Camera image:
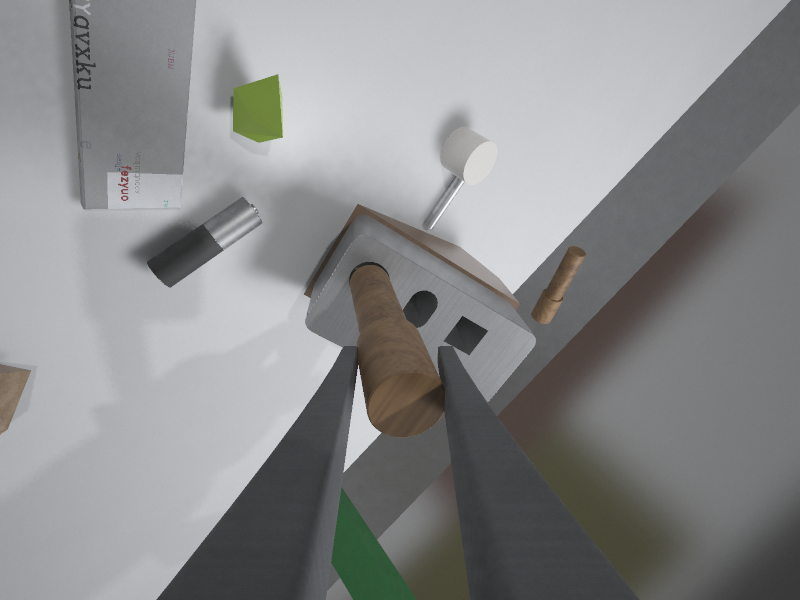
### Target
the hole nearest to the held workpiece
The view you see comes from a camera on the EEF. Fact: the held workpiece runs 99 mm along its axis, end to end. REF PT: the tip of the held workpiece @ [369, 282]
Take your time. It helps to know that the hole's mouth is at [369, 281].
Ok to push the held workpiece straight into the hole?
Not yet. Tilt the held workpiece's back end 5.3° to the left, pivoting on its tip. Then slide it straight in.
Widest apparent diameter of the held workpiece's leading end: 36 px
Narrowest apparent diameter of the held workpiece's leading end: 33 px
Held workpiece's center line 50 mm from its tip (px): [384, 329]
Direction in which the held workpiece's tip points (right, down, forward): [-0.17, -0.43, 0.89]
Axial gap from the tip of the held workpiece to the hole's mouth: 0.22 cm
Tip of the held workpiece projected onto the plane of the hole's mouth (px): [369, 281]
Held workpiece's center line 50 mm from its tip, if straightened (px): [372, 327]
